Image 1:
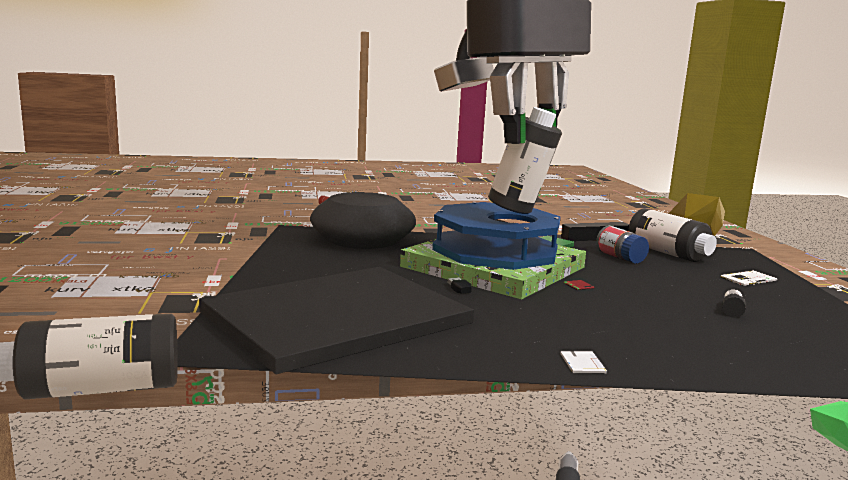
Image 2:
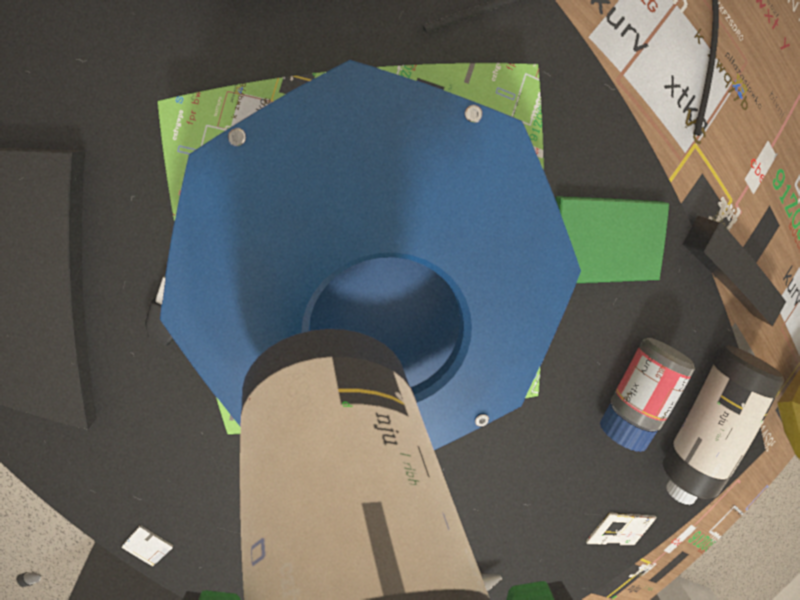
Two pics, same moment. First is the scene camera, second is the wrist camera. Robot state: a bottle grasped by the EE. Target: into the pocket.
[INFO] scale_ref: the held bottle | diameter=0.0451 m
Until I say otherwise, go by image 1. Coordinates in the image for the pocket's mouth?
(511, 217)

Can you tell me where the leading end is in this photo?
(509, 205)

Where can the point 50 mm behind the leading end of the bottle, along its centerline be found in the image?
(527, 157)

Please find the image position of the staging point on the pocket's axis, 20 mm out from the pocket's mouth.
(513, 197)

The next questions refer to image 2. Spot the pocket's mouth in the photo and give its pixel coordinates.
(388, 336)

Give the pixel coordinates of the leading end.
(324, 390)

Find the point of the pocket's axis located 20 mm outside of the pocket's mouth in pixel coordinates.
(395, 368)

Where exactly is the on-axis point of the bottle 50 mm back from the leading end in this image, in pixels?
(354, 556)

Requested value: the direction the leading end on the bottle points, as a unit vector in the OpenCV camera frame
[-0.23, -0.54, 0.81]

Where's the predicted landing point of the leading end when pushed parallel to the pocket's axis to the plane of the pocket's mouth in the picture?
(325, 363)

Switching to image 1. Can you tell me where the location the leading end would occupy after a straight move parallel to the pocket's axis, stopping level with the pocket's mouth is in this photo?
(507, 221)

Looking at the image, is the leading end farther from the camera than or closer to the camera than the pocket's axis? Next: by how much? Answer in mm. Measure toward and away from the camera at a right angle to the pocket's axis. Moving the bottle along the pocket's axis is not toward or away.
Closer, 20.6 mm

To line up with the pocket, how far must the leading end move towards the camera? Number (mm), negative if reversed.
-20.6

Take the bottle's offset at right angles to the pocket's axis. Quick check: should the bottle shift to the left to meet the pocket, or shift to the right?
It should shift to the right.

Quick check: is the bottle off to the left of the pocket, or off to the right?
It's off to the left.

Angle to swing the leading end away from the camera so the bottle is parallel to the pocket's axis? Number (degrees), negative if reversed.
-1

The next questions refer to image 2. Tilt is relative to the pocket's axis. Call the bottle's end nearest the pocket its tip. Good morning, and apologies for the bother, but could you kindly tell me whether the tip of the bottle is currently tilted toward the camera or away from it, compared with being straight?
Toward

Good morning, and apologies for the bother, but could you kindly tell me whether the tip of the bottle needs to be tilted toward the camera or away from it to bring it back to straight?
Away
